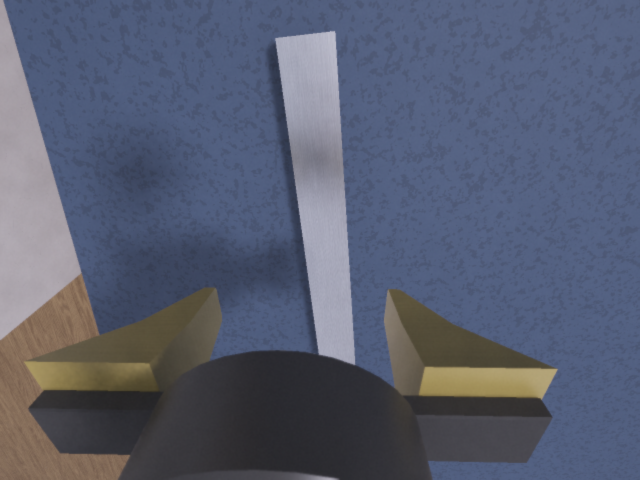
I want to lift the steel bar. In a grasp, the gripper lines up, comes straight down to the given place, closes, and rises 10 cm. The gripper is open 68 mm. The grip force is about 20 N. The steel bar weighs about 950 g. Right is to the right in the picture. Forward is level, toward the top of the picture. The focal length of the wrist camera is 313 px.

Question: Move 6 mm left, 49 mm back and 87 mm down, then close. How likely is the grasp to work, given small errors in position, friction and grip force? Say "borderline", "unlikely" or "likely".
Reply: borderline

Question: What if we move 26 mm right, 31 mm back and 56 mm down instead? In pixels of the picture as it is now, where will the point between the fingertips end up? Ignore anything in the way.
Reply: [352, 283]

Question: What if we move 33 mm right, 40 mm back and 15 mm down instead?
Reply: [371, 348]
